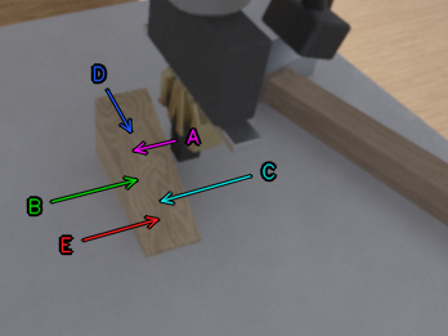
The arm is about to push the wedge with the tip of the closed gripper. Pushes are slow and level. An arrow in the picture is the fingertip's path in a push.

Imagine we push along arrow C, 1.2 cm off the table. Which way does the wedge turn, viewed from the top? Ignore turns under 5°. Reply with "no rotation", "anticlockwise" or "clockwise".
clockwise
